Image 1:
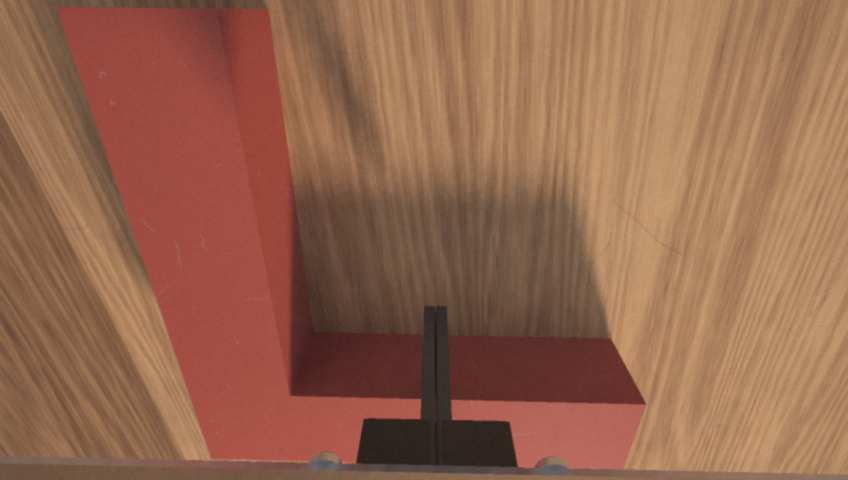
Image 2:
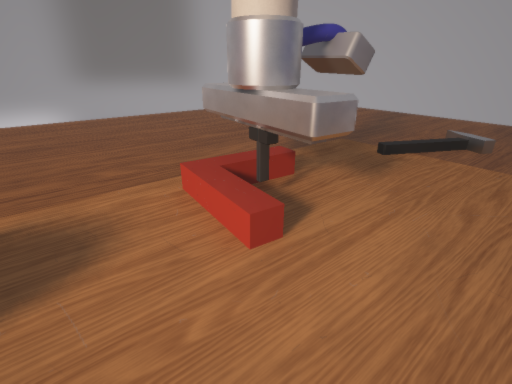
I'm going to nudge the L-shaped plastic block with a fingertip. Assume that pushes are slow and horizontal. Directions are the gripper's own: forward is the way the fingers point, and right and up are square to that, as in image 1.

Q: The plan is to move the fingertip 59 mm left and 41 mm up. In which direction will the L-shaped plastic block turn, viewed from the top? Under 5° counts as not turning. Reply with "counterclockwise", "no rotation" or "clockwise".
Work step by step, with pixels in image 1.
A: The push goes from (435, 319) to (187, 177).
In image 1, it goes mostly left.
The center of mass is at (345, 330). Projected to the push's height, it's at (341, 346).
The push's line passes above the center of mass.
Pushing left, above the center of mass, turns it counterclockwise.
Answer: counterclockwise

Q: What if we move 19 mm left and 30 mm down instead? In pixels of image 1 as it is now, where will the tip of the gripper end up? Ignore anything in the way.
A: (373, 394)

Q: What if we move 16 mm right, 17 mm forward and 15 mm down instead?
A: (483, 323)

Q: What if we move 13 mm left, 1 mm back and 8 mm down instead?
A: (389, 342)
